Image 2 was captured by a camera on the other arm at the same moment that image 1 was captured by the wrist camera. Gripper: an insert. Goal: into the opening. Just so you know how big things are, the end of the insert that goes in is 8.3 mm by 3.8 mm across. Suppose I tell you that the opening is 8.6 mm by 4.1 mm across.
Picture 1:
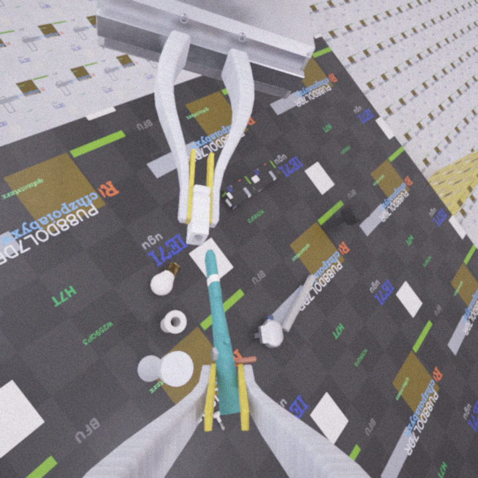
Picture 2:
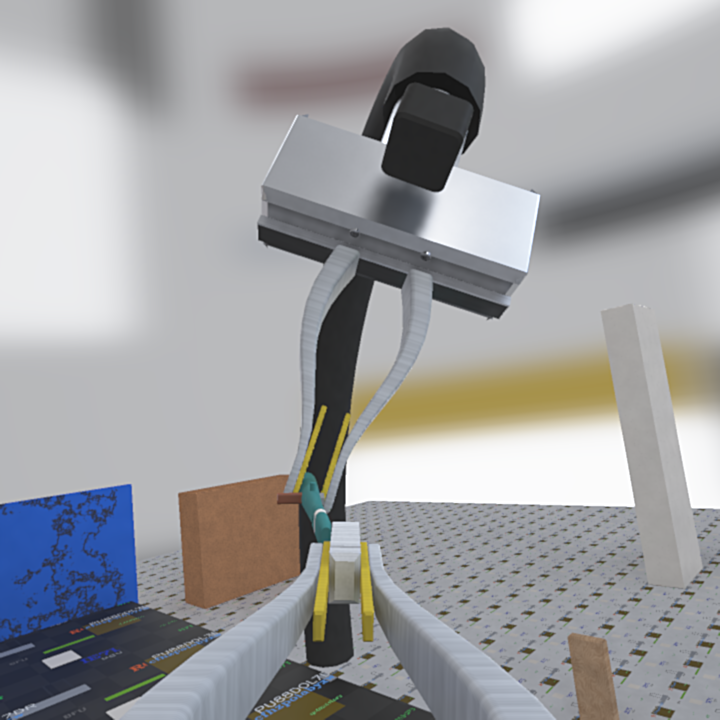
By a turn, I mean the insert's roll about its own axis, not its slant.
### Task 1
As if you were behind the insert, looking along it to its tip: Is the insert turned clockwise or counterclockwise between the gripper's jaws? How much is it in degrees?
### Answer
17° clockwise
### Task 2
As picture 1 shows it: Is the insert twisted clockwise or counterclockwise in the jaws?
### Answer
clockwise
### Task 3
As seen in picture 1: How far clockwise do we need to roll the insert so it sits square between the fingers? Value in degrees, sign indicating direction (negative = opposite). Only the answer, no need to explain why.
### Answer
-17
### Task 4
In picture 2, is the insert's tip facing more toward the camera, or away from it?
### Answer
toward
